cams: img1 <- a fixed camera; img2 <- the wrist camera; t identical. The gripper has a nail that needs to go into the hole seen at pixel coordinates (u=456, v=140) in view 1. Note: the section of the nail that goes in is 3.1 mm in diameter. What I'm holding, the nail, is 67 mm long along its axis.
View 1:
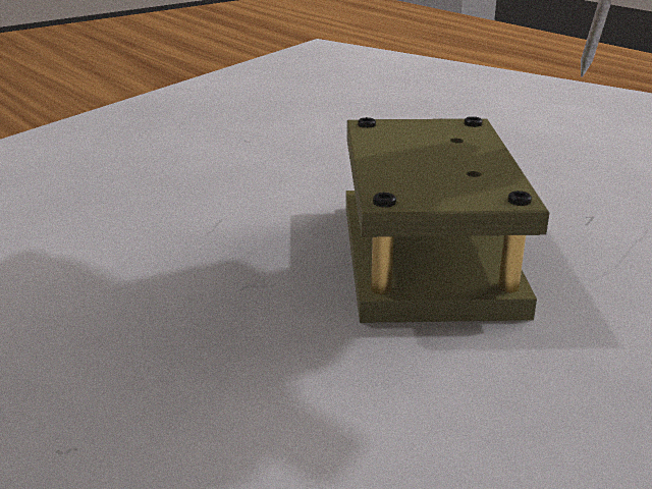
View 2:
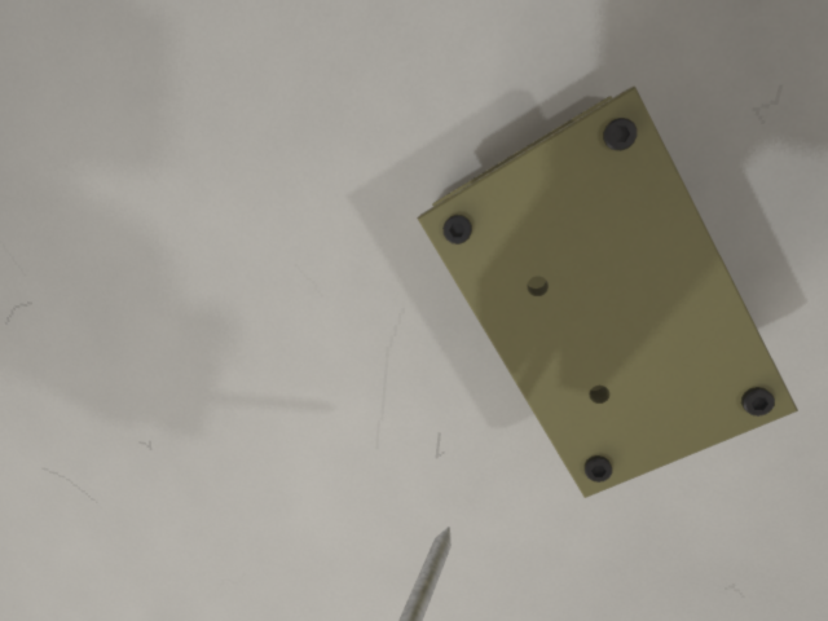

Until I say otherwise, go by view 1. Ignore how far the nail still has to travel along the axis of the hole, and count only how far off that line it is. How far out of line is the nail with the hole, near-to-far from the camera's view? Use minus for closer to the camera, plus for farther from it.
+12 mm
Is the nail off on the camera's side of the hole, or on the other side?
the other side
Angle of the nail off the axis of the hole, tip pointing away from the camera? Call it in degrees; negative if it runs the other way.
4
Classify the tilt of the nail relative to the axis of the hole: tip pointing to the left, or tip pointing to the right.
Left
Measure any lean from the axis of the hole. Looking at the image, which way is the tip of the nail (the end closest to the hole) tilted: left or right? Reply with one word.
left
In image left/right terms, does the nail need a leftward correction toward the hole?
Yes
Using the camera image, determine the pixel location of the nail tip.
[581, 76]
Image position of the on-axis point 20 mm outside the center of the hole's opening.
[462, 68]
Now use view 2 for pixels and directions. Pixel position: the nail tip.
[449, 527]
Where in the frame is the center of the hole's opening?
[599, 394]
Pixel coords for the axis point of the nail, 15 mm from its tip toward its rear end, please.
[425, 584]
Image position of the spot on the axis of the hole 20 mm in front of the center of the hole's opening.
[619, 448]
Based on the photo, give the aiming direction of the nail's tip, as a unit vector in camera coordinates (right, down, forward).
[0.30, -0.24, 0.92]
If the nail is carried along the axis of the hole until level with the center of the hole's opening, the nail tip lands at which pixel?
[456, 475]
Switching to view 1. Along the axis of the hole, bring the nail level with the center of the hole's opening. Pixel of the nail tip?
[572, 135]
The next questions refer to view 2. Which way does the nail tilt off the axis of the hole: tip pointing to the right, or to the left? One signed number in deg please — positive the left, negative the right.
-8
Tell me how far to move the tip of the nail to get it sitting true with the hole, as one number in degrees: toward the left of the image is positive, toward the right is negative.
8°
